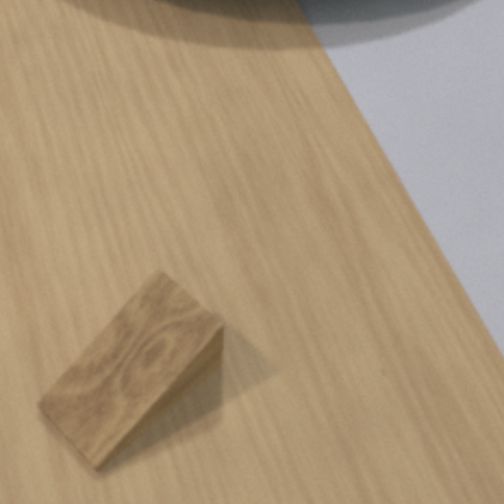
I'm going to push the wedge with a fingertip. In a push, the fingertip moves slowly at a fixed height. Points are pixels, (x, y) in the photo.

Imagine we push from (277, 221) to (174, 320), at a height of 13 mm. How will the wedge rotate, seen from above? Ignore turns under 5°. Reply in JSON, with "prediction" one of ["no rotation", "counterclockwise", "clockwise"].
{"prediction": "no rotation"}
